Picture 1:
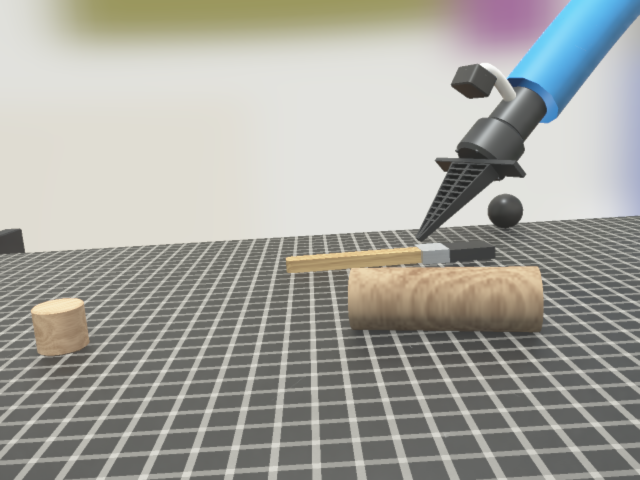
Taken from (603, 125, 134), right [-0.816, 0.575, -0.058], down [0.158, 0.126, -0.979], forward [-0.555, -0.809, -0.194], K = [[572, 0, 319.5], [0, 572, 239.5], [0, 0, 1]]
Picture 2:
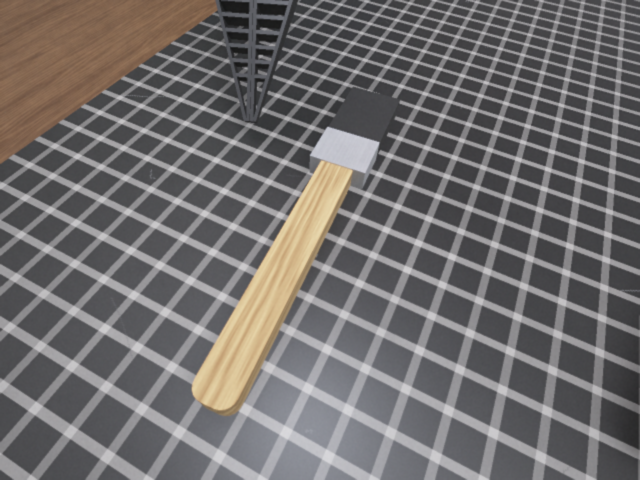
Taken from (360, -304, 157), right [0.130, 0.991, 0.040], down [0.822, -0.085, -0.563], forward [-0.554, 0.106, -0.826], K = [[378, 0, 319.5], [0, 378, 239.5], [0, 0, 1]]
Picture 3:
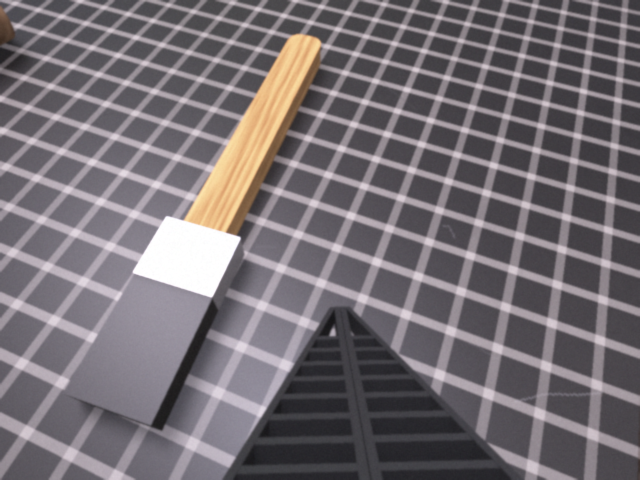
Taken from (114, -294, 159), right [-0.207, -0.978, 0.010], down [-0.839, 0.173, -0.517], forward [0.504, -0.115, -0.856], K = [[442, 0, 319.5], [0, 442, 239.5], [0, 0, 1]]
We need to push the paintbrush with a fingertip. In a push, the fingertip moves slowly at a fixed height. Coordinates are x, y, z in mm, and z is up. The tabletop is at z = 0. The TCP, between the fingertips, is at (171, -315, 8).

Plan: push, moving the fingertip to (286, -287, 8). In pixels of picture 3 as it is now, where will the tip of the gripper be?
(229, 107)

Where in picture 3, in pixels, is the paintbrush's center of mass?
(222, 206)

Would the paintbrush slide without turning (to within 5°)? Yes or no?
No
